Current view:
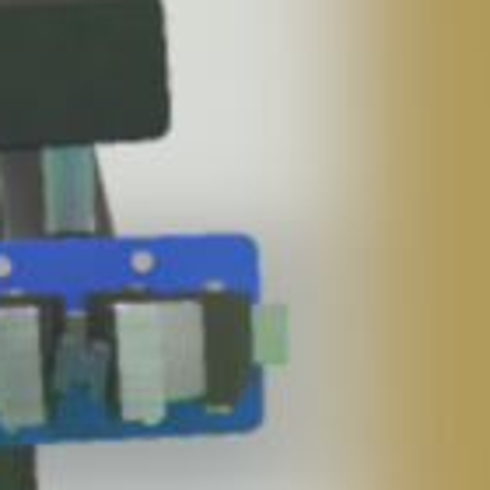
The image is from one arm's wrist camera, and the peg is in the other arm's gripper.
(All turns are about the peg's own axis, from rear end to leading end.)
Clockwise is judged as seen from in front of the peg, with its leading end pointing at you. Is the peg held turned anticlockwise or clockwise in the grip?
clockwise
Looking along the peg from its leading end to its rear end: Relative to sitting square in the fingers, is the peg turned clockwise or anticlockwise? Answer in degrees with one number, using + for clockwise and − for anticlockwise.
14
